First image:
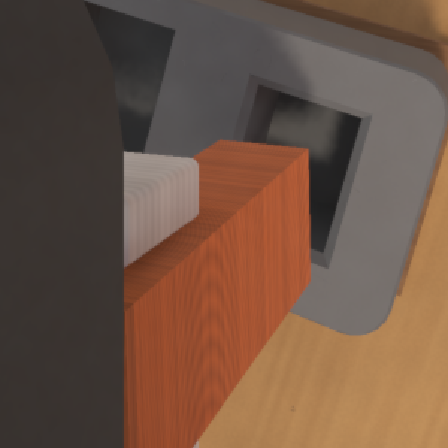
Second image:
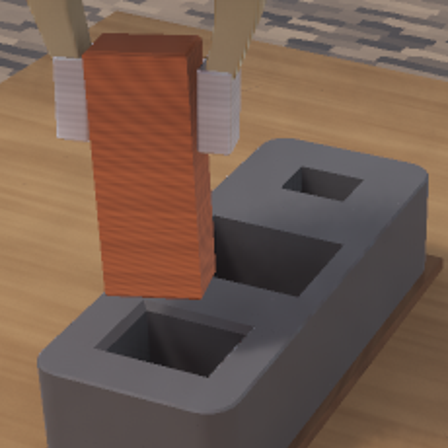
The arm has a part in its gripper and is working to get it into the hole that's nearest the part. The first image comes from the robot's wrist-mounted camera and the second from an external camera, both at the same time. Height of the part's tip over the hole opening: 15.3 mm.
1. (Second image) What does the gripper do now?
Swing the part's back end 7.7 degrees to the near side, pivoting on its tip. Roll it 15.9 degrees clockwise, as seen from its back end. Move the part 0.28 cm right and 0.20 cm to the near side. Then guide it straight in.

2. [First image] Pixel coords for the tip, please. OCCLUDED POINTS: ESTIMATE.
(265, 207)

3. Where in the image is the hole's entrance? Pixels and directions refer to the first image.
(288, 170)

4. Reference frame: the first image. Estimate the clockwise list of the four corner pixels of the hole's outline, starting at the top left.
(256, 85), (361, 120), (321, 257), (220, 217)

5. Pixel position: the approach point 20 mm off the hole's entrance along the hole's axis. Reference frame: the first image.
(266, 199)

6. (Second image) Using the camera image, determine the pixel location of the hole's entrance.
(175, 337)

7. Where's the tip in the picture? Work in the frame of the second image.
(161, 285)

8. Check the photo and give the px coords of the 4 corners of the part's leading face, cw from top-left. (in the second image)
(124, 271), (212, 274), (199, 299), (108, 296)

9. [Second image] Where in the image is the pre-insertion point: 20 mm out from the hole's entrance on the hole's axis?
(171, 273)

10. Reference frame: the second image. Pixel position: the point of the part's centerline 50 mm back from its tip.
(147, 100)

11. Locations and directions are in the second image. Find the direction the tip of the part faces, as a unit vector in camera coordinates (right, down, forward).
[0.00, 0.87, 0.50]

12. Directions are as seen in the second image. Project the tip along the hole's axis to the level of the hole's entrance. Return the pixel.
(164, 333)

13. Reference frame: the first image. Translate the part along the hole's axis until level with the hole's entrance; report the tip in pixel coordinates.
(283, 184)
